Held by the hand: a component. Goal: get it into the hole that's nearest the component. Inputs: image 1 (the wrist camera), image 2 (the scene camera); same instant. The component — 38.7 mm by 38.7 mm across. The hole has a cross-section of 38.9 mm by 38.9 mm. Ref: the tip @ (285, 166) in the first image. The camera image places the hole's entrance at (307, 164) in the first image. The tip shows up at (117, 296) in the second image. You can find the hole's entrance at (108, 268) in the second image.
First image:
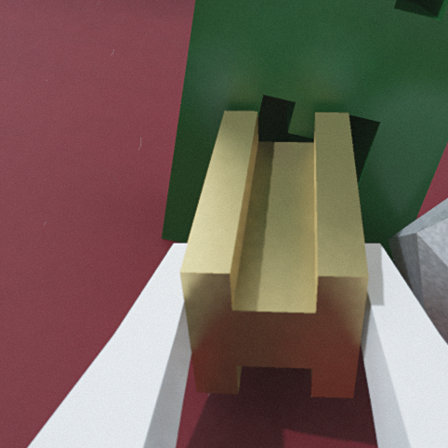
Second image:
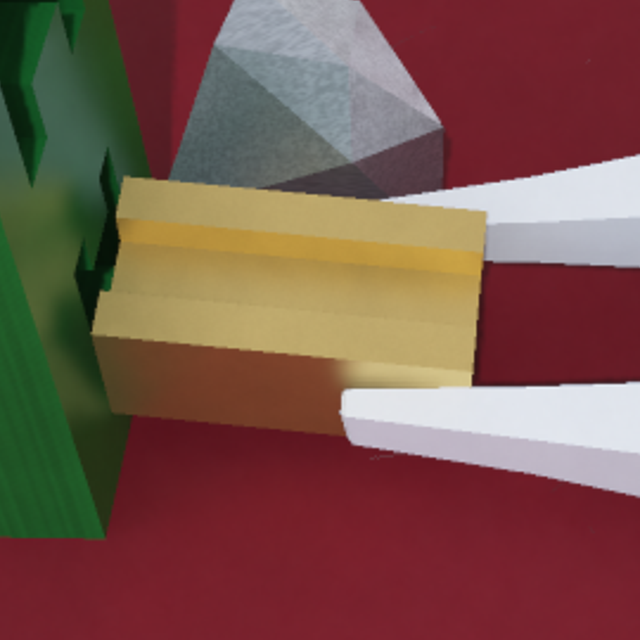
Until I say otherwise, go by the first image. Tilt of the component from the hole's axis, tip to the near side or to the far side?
near side
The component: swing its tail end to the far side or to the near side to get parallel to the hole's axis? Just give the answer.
near side
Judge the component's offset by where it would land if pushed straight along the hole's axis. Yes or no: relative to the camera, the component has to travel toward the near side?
No
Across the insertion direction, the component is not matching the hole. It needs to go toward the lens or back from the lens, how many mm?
Back from the lens, 1.0 mm.
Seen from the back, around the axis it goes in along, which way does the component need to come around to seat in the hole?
Clockwise
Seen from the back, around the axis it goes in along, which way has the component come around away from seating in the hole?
Counterclockwise
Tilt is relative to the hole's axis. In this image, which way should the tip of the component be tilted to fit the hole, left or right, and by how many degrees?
Left, 3 degrees
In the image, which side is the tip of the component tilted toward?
Right
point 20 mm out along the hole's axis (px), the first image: (309, 189)
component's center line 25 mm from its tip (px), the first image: (283, 208)
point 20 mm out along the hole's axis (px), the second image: (196, 268)
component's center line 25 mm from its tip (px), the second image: (229, 307)
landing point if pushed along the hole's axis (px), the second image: (103, 296)
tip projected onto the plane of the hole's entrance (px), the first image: (285, 163)
